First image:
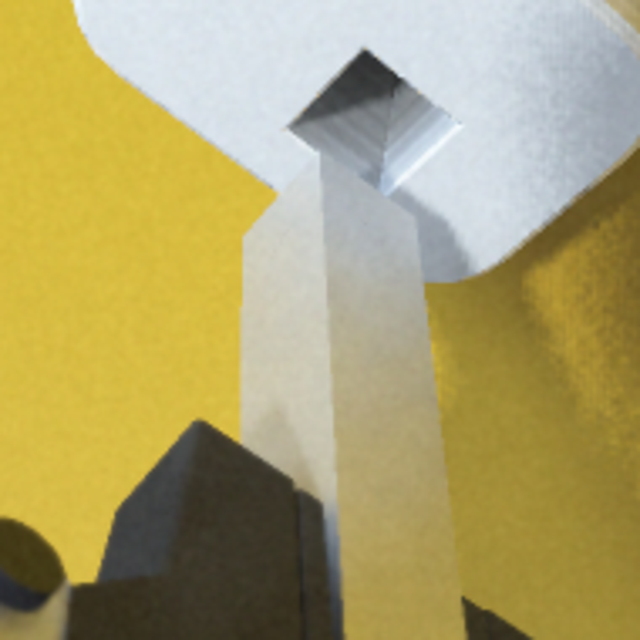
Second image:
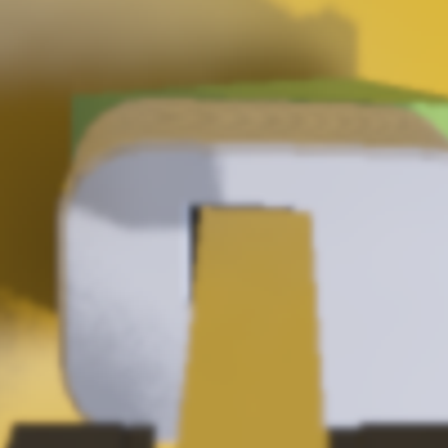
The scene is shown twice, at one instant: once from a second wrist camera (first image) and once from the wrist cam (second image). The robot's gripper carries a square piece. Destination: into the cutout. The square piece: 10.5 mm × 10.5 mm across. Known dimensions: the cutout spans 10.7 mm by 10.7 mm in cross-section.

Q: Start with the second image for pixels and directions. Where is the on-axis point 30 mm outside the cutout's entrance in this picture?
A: (255, 335)
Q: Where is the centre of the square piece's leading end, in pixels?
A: (255, 257)
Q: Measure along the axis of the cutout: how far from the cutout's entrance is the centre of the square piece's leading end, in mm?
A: 12.1 mm
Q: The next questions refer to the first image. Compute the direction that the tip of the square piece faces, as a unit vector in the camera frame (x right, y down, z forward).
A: [0.01, -0.73, 0.69]
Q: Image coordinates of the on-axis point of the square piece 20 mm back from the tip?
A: (336, 367)
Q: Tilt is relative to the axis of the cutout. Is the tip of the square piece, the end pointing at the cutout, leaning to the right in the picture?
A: No
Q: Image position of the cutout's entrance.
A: (371, 129)
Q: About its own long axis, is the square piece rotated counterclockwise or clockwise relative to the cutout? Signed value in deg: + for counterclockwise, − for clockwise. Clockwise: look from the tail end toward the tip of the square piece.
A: 0.6
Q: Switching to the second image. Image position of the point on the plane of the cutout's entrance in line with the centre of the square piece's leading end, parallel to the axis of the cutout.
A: (249, 230)
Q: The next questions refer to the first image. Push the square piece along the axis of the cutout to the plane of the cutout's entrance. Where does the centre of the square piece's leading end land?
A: (343, 141)
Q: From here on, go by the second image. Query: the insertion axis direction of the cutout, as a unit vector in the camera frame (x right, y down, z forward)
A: [0.02, -0.40, 0.92]
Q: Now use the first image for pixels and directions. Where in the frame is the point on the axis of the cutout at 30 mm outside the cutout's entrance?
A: (333, 353)
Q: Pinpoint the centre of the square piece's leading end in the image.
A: (328, 224)
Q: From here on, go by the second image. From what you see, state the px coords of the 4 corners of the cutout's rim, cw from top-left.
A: (188, 204), (292, 206), (288, 305), (186, 303)
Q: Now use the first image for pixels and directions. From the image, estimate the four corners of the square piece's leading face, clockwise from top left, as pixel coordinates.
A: (319, 146), (415, 214), (336, 297), (242, 235)
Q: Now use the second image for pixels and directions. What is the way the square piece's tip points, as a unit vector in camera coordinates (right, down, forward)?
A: [0.08, -0.53, 0.84]
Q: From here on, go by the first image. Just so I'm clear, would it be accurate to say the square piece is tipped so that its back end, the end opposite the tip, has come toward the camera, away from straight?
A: Yes
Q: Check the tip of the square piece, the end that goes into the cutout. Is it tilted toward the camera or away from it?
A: Away from it
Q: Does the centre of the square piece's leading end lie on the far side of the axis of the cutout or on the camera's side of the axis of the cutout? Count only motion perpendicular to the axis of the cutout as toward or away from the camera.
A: Far side
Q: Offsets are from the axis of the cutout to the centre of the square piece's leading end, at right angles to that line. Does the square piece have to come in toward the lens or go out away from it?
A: in
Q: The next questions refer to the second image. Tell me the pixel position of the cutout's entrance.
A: (239, 255)
